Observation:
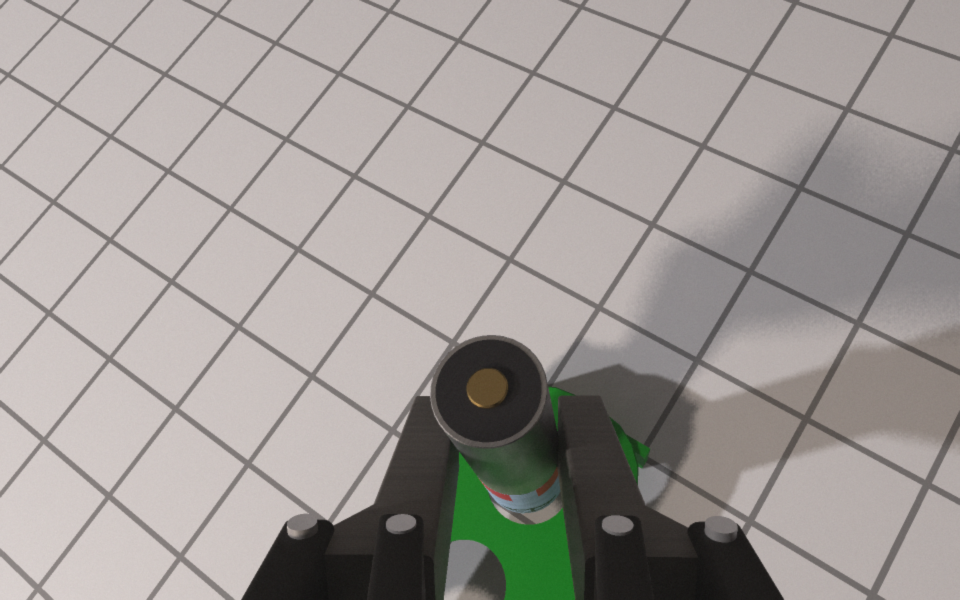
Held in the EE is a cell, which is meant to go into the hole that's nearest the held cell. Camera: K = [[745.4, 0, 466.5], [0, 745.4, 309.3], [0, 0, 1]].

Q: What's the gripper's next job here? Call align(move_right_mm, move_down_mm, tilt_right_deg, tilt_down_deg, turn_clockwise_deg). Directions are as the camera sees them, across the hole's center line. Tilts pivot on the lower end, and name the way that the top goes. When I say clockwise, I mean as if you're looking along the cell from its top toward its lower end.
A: align(0.0, 0.7, -1, 3, 0)

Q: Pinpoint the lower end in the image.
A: [524, 472]

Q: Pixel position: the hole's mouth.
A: [528, 480]

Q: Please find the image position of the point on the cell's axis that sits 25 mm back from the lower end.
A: [514, 449]

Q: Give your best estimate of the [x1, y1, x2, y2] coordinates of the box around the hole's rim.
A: [486, 439, 570, 524]

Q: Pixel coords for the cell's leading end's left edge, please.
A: [484, 473]

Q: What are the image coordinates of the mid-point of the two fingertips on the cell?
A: [507, 433]

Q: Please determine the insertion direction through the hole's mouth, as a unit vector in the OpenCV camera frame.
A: [0.17, 0.36, 0.92]

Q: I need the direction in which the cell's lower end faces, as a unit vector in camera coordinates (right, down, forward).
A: [0.16, 0.41, 0.90]

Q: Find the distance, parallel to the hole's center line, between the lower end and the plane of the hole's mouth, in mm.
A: Unclear when looking along the axis: about 0 to 15 mm. A side view would help.

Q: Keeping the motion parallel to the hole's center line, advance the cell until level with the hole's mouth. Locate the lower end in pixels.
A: [528, 478]
